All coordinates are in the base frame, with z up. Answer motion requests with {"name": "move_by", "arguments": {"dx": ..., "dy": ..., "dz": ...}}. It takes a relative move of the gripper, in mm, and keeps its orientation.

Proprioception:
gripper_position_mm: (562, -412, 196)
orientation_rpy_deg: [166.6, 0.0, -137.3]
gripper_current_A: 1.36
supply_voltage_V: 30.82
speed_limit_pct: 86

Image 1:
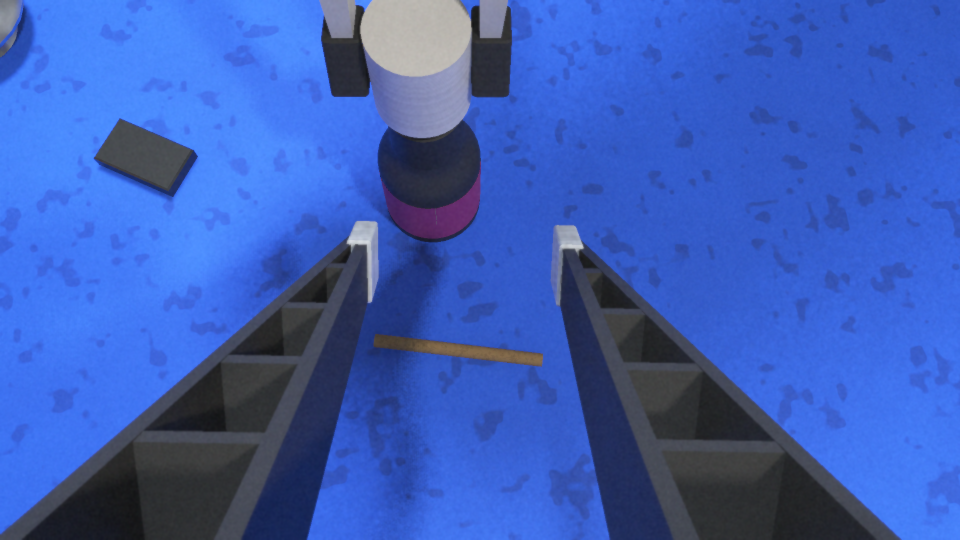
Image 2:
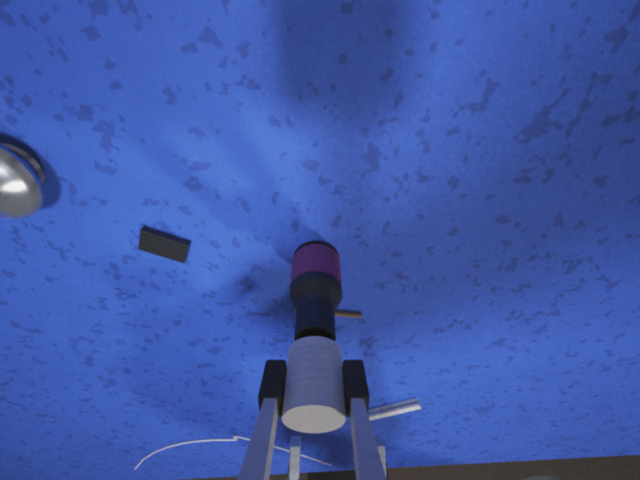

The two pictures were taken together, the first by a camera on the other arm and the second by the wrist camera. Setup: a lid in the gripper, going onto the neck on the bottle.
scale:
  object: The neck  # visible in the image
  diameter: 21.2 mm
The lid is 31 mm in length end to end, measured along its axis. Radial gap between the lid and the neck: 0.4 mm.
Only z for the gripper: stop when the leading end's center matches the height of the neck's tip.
{"name": "move_by", "arguments": {"dx": 0, "dy": 0, "dz": -7}}
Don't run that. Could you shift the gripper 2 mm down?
{"name": "move_by", "arguments": {"dx": 0, "dy": 0, "dz": -2}}
